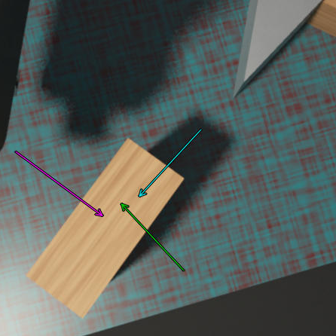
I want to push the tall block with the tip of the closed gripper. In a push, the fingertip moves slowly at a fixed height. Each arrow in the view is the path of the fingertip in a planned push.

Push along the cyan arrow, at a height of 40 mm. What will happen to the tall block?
It slides along with almost no turn.
